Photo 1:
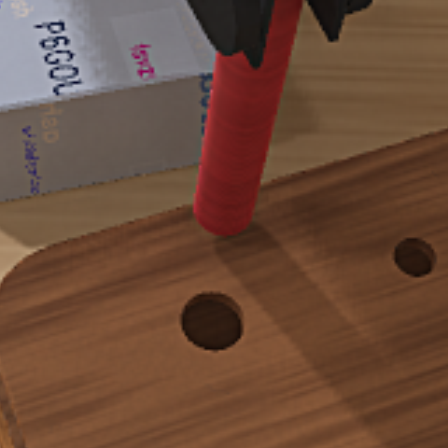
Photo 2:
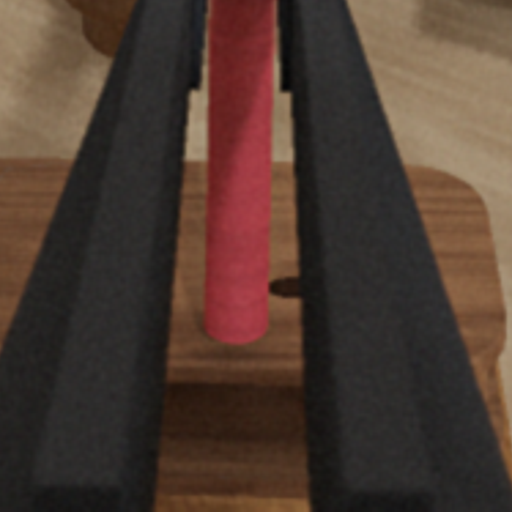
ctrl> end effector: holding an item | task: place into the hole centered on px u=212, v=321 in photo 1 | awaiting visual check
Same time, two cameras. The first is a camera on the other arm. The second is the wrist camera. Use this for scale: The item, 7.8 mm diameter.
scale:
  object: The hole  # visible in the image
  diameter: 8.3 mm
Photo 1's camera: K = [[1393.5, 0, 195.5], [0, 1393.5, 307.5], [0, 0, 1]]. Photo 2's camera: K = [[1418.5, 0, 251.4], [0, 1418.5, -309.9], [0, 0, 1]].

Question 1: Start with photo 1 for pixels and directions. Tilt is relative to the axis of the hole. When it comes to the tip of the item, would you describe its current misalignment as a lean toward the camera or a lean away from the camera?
Away

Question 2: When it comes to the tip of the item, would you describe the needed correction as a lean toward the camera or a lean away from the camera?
Toward

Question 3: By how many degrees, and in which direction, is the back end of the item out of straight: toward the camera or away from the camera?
2°, toward the camera

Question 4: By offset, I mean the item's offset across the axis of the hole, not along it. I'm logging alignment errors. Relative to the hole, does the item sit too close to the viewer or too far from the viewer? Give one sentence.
It sits too far from the viewer.

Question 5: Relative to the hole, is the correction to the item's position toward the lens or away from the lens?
Toward the lens

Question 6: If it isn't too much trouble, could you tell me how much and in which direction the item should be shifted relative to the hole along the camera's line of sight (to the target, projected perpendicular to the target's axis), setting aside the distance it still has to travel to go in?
14.6 mm toward the camera
